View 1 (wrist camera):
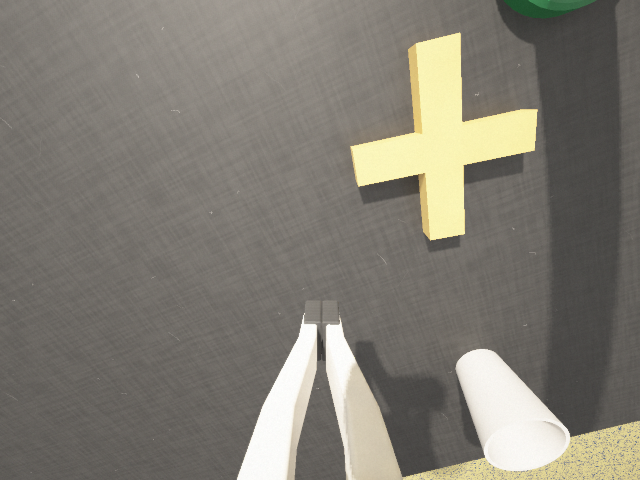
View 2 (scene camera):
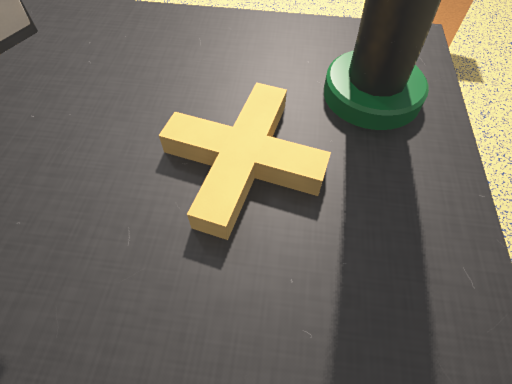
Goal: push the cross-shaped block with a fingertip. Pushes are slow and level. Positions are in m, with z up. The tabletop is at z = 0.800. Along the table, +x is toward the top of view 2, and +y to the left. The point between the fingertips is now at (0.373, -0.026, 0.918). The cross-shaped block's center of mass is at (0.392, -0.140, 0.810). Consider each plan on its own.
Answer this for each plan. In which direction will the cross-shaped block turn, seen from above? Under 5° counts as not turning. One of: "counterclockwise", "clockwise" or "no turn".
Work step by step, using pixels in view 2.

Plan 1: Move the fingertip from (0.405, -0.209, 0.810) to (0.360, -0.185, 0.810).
Center of mass: (243, 152)
Path: (329, 140) to (303, 186)
Looking along the push, its line passes 0.055 m left of the center of mass.
Pushing on the left turns it clockwise.
Answer: clockwise

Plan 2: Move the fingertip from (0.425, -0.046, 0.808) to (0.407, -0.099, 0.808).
Center of mass: (243, 152)
Path: (132, 123) to (193, 139)
The line of the push goes through the center of mass.
That leaves almost no lever to turn it.
Answer: no turn
